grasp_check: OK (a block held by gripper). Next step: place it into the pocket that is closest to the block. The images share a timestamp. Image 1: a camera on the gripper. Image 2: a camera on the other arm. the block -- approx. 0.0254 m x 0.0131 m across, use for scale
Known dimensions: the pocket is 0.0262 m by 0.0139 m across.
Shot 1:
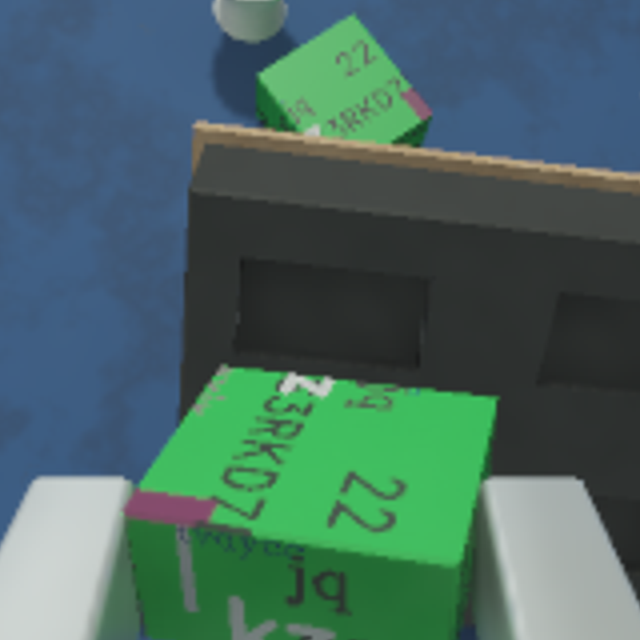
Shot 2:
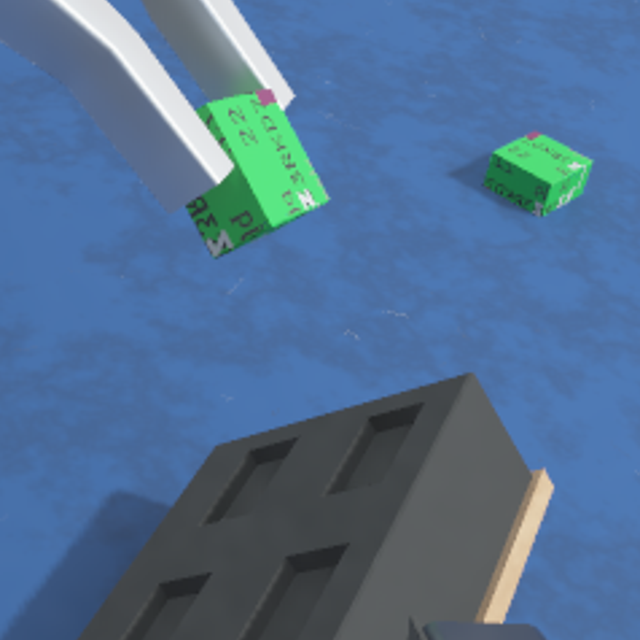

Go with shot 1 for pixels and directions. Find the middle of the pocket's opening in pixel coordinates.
(332,317)
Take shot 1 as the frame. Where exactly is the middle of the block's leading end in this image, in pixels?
(355,441)
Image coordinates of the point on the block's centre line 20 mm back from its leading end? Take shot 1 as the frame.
(299,574)
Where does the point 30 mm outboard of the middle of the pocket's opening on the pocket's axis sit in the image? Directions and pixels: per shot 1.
(338,414)
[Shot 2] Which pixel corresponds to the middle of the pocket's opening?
(374,448)
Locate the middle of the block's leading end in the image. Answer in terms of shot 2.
(273,229)
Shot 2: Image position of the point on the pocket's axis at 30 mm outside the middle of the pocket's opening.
(296,319)
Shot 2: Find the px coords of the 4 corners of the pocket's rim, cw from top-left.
(367,417), (425,401), (382,482), (320,497)
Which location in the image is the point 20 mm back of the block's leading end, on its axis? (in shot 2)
(221,130)
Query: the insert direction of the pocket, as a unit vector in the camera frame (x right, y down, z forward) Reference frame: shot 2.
[0.51, 0.82, 0.26]
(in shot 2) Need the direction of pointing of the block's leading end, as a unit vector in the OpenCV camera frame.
[0.47, 0.88, 0.00]
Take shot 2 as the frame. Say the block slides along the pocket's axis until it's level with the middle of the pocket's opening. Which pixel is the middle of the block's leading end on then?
(400,442)
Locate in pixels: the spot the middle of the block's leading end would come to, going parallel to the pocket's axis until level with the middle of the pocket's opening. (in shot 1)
(340,273)
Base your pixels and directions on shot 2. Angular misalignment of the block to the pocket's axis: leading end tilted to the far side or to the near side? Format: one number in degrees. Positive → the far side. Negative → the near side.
-15
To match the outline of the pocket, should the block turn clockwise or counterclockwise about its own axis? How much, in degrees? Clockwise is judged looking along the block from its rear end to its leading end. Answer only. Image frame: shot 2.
Clockwise, 7°
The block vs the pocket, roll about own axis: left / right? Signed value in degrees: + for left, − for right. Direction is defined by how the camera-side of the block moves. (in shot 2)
-7
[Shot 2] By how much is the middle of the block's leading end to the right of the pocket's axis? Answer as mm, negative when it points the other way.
4.9
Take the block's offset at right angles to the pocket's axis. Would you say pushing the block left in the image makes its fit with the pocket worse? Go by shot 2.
No
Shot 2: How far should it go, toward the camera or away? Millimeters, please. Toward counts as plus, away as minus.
-3.8 mm
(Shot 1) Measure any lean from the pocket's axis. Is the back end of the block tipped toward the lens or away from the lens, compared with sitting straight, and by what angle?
Away from the lens, 3°
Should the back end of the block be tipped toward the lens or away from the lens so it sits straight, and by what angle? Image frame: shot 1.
Toward the lens, 3°
